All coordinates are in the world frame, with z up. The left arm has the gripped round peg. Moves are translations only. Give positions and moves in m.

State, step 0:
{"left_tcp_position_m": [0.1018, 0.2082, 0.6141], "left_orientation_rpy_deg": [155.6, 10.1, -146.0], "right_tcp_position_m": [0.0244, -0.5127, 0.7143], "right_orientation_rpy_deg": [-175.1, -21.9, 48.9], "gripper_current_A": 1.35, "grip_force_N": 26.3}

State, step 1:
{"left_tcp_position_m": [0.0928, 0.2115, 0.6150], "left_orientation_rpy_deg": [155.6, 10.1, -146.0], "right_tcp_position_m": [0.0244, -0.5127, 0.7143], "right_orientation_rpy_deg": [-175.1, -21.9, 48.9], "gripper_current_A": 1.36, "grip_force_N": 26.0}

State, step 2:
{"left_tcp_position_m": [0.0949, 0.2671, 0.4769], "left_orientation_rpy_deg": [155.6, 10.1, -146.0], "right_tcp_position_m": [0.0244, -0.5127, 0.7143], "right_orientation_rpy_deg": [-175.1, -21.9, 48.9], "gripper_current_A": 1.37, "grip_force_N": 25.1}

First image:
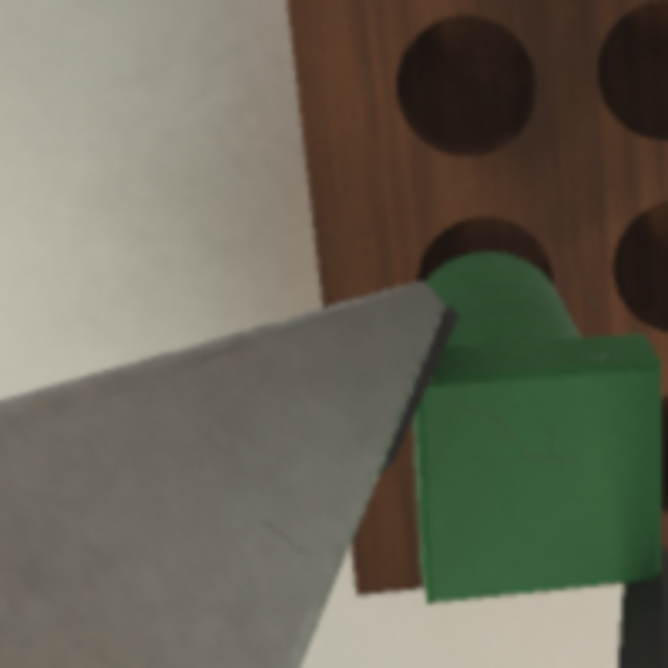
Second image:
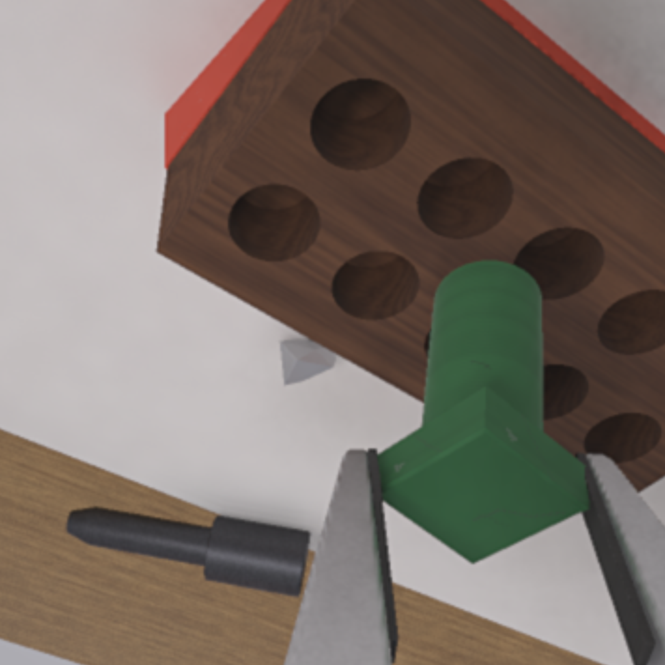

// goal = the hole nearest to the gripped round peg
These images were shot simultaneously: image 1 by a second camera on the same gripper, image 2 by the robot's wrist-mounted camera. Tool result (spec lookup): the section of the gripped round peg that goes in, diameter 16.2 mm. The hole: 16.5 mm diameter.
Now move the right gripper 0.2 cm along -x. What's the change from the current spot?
[-0.0020, 0.0000, 0.0000]
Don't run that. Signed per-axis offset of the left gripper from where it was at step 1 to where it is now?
[0.0021, 0.0556, -0.1381]
